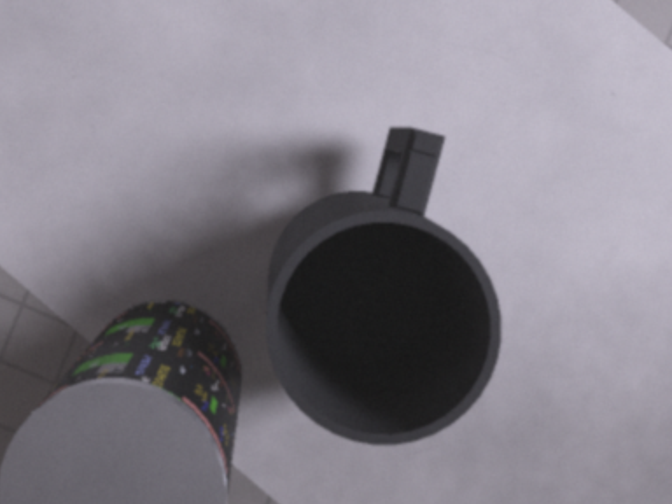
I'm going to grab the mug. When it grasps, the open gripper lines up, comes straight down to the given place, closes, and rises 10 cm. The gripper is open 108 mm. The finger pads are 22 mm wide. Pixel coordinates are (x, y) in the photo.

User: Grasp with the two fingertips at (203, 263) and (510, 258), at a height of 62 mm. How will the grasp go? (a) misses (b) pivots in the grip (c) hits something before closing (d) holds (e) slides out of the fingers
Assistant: d
